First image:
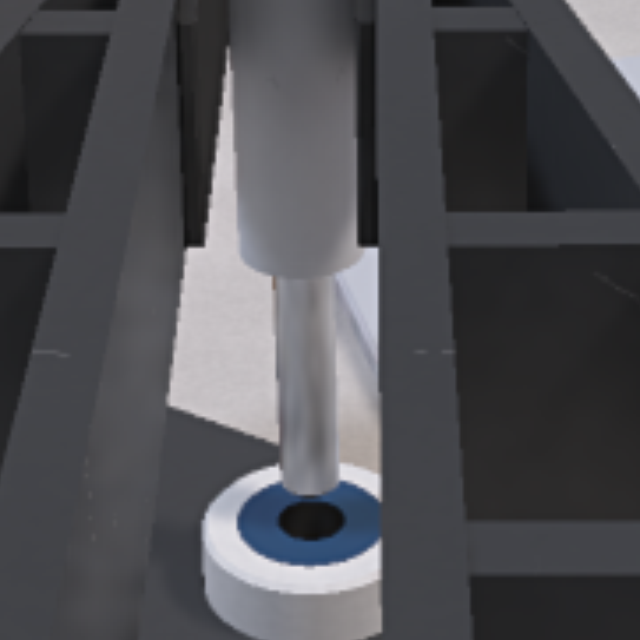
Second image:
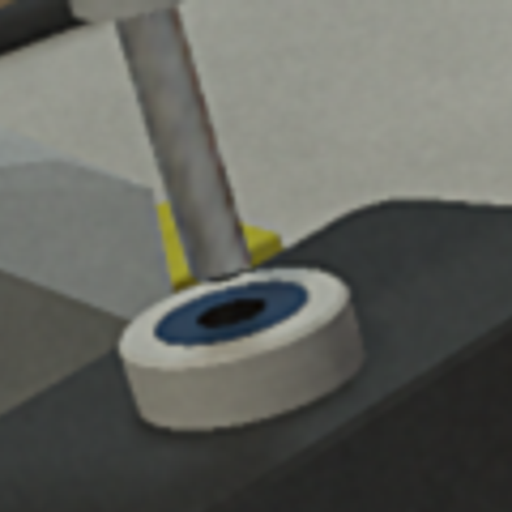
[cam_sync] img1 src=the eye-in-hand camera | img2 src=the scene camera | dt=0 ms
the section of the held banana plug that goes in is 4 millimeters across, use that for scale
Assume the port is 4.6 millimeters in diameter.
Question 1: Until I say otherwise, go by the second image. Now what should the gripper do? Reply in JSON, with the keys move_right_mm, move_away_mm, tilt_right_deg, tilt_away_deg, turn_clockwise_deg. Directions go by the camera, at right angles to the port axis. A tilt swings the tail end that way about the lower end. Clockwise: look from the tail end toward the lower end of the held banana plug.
{"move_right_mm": -0.2, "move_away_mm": 0.1, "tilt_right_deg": -1, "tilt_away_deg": 0, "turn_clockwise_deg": 0}
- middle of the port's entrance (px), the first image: (311, 520)
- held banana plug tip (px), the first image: (310, 486)
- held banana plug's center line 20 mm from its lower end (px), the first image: (301, 219)
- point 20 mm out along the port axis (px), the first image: (304, 257)
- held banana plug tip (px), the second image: (223, 275)
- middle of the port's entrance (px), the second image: (231, 313)
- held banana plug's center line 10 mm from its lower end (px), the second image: (178, 123)
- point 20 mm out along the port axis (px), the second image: (137, 8)
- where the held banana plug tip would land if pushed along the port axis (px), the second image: (235, 312)
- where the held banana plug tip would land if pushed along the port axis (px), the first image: (311, 518)
